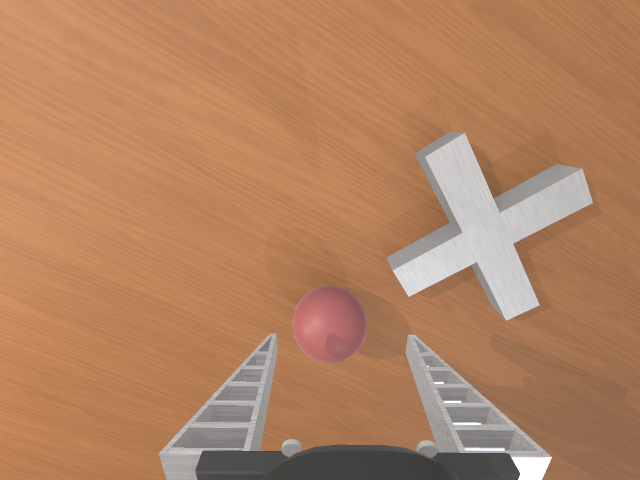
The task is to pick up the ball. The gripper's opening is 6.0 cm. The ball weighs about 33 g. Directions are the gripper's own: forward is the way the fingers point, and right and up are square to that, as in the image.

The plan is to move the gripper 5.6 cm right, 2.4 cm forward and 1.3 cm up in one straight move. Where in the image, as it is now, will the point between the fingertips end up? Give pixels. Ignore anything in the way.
[447, 292]

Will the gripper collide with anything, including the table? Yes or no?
No
